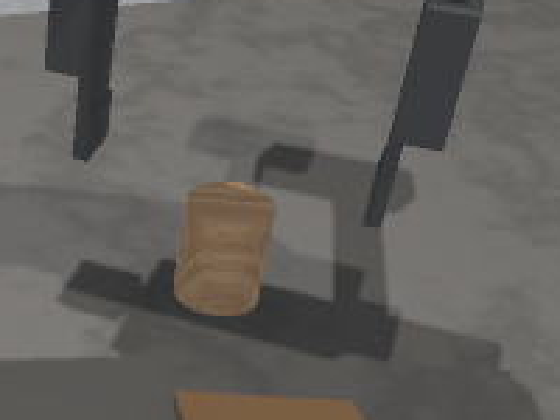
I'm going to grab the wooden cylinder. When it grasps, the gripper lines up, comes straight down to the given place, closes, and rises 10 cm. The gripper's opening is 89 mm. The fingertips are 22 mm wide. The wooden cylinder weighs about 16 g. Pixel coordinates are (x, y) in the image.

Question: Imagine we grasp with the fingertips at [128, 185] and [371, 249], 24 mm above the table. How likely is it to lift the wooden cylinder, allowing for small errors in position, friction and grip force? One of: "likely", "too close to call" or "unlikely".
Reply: too close to call
